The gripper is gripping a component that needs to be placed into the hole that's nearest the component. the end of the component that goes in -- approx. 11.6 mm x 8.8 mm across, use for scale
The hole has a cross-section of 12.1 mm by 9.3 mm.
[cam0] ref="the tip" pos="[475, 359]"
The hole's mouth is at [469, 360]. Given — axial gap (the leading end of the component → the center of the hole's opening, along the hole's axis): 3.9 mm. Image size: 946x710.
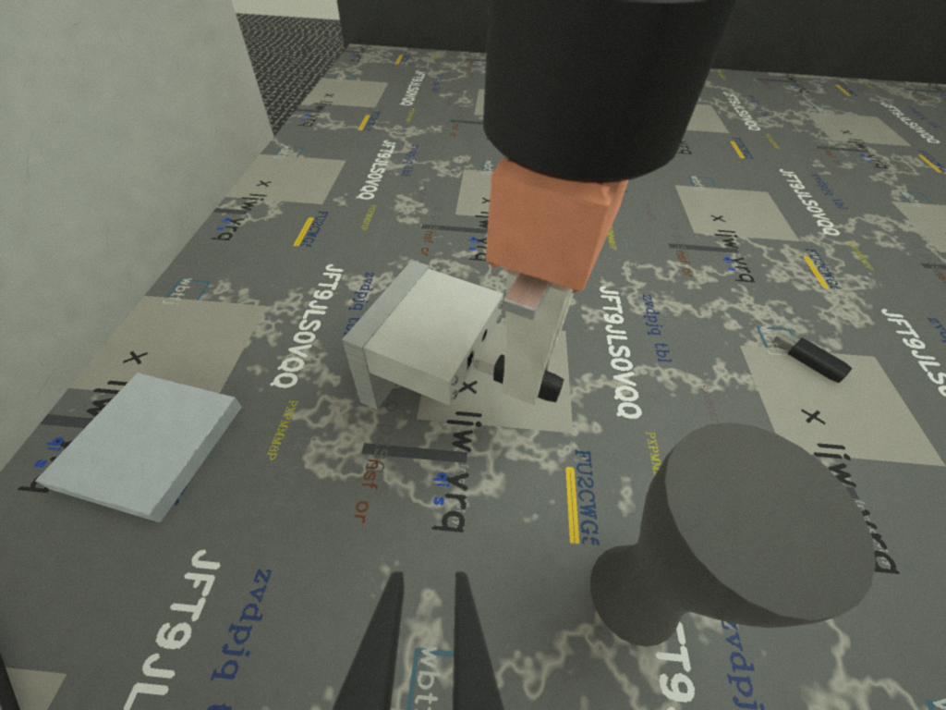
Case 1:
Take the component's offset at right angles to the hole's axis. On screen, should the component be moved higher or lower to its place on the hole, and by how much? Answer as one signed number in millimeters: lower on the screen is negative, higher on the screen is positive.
-2 mm
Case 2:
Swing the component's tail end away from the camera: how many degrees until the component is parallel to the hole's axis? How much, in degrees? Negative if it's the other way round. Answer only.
+2
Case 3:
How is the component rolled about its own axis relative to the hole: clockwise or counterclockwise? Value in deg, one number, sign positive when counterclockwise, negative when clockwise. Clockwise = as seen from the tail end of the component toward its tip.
0
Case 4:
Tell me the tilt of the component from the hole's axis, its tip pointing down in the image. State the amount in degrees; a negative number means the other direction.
0
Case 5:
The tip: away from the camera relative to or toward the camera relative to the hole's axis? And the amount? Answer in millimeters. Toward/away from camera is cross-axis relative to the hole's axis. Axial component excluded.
Hard to tell from this view: probably between 8 mm toward and 4 mm away. I'd look again from closer, or from another side.
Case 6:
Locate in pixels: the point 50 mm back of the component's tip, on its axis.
[550, 387]
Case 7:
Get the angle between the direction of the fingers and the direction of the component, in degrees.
88°
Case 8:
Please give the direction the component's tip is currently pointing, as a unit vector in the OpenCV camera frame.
[-0.90, -0.34, 0.27]
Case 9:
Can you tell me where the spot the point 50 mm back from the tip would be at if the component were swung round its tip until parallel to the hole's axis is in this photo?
[550, 387]
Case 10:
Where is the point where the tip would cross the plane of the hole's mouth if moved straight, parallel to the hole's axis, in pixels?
[469, 356]
